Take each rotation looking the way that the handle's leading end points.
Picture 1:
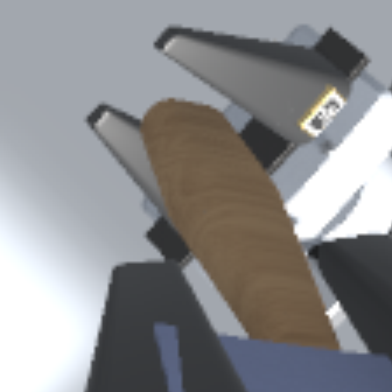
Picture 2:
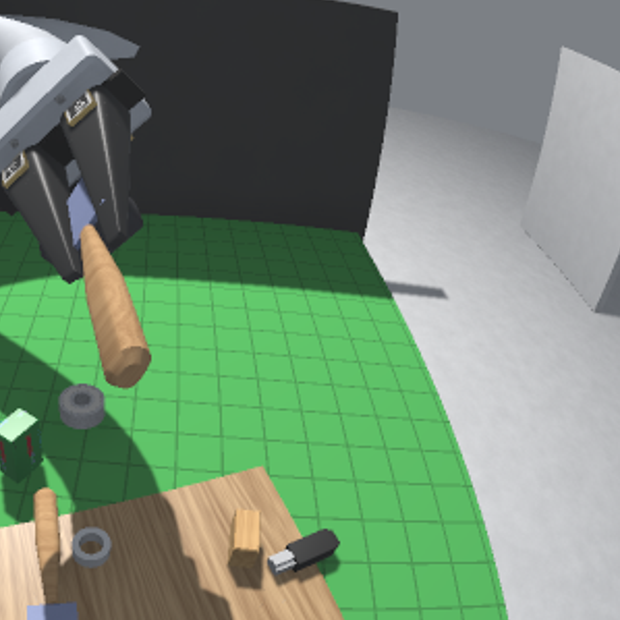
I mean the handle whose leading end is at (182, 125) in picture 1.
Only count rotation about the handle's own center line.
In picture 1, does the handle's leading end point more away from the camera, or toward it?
away

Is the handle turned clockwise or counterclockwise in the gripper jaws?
clockwise
